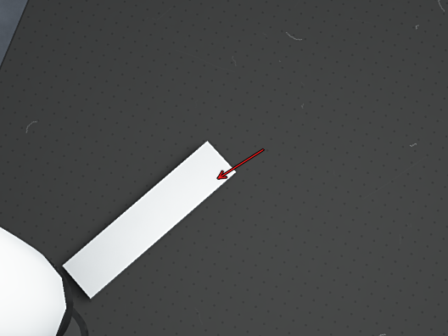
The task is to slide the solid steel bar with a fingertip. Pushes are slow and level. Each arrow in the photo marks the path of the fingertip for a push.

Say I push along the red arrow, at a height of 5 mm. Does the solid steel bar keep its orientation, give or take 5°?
Yes
